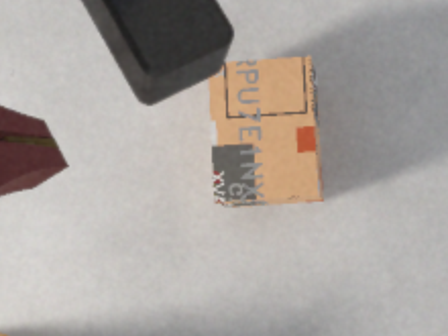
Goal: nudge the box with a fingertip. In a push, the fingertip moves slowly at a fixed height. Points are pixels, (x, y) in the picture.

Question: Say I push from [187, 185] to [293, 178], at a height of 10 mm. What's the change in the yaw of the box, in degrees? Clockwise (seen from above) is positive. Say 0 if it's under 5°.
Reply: -50
